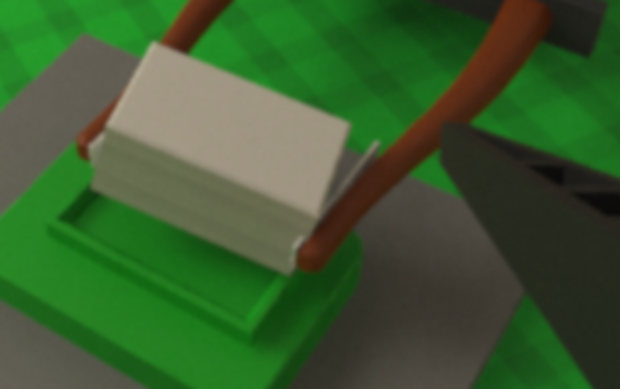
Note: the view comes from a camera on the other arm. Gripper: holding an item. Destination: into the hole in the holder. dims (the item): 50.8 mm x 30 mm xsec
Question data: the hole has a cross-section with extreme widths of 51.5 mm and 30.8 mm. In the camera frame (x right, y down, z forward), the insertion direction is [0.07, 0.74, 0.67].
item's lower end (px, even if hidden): (208, 187)
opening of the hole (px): (188, 221)
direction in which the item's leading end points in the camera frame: [-0.15, 0.67, 0.73]
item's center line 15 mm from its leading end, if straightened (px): (207, 145)
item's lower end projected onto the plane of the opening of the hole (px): (208, 207)
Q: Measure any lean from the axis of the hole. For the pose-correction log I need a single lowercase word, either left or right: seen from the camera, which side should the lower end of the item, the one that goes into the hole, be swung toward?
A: right
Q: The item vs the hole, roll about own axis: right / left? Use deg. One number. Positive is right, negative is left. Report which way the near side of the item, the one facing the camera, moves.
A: +14
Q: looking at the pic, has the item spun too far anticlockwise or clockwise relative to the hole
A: anticlockwise
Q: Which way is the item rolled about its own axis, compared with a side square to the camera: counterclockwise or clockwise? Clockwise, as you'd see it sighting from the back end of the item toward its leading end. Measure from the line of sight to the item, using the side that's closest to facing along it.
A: clockwise
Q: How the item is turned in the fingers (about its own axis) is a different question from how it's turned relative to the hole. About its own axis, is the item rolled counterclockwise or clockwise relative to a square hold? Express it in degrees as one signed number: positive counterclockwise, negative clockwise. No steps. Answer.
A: +14
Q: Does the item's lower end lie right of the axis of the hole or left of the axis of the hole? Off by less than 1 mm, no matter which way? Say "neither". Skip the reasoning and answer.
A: right
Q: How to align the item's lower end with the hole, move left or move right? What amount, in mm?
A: 5.0 mm left
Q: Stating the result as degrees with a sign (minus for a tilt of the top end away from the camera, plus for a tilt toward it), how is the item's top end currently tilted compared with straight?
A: +5°
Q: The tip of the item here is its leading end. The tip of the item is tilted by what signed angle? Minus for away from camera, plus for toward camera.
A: -5°
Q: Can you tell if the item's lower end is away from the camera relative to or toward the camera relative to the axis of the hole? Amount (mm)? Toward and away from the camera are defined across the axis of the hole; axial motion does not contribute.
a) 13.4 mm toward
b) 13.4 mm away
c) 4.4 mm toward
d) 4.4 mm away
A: d
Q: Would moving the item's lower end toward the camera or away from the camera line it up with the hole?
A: toward
